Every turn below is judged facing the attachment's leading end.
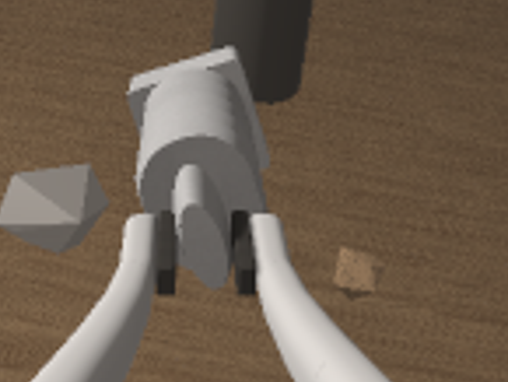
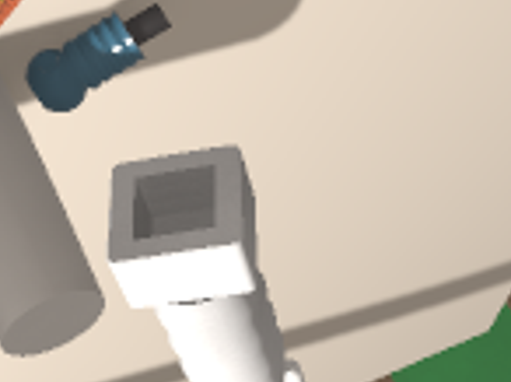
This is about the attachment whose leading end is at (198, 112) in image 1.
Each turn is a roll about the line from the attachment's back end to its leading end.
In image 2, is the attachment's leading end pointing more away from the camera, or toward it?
toward
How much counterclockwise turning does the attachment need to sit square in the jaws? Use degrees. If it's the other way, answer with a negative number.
17.7
